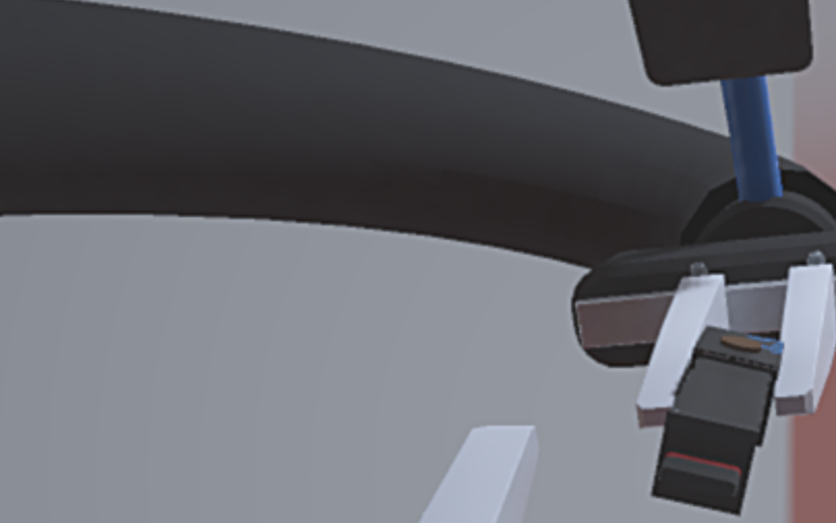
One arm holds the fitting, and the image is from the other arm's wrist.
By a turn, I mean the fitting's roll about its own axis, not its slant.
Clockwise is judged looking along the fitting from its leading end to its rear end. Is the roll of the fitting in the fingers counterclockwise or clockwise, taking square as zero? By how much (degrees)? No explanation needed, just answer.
18° clockwise

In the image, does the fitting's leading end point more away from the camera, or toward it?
toward
